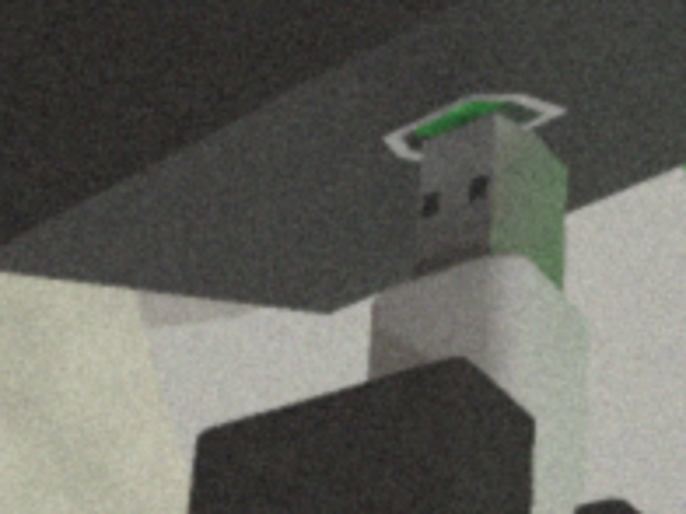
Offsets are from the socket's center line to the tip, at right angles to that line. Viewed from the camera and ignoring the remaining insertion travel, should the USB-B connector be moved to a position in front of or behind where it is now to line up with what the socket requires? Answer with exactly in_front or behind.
in_front
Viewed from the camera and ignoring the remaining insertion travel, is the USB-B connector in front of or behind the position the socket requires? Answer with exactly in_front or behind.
behind
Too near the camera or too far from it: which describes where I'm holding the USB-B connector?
Too far from it.
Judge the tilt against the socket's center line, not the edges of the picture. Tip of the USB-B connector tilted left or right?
Right
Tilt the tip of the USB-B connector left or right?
Left
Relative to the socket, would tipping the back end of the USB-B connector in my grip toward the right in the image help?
Yes
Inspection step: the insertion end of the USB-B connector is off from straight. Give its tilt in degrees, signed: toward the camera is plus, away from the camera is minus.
-20°
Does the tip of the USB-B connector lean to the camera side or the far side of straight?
It leans to the far side, by 20°.
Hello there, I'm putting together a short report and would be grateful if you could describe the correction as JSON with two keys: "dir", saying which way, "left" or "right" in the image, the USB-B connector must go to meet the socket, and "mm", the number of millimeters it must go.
{"dir": "left", "mm": 0.9}
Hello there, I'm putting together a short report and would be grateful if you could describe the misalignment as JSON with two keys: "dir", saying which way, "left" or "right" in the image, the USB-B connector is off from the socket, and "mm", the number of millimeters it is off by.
{"dir": "right", "mm": 0.9}
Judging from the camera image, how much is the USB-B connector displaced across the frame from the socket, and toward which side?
0.9 mm toward the right
